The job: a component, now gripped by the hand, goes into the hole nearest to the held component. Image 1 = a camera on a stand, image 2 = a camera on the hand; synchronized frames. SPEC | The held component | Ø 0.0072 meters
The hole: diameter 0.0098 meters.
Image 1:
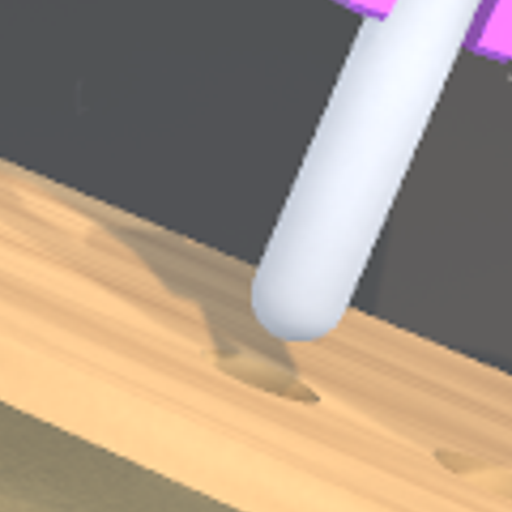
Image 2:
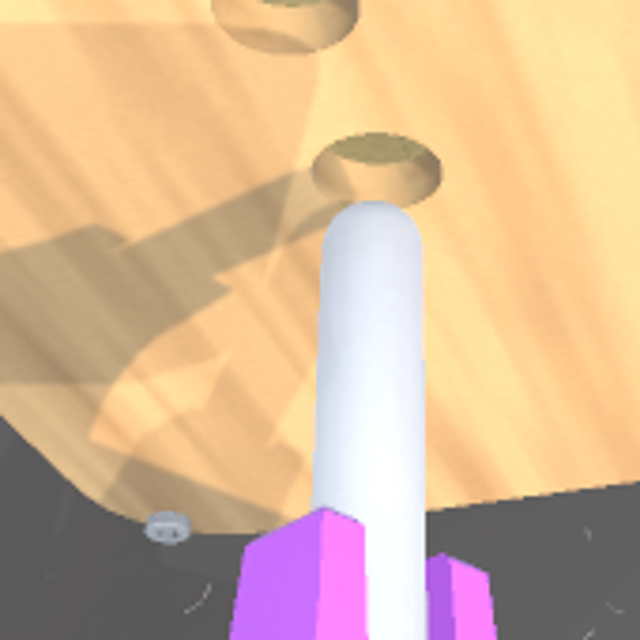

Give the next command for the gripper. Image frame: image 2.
It's lined up and straight, so slide it straight in.
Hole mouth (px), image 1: (259, 375)
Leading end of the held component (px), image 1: (281, 337)
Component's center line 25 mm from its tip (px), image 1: (411, 34)
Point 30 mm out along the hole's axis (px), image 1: (415, 13)
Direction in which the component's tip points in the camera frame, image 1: [-0.32, 0.91, 0.27]
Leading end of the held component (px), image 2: (373, 210)
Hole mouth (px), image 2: (377, 173)
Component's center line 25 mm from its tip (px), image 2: (367, 543)
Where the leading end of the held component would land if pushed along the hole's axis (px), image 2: (373, 171)
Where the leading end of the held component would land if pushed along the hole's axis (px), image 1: (263, 377)
